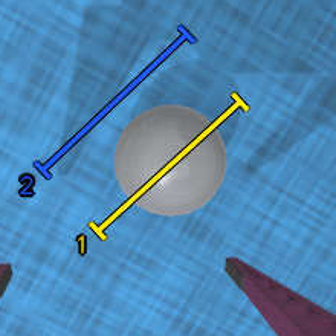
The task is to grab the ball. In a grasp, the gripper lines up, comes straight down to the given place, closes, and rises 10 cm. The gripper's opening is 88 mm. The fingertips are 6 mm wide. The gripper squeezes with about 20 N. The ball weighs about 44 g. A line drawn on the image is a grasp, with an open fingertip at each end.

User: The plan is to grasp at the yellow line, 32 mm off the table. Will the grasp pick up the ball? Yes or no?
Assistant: Yes
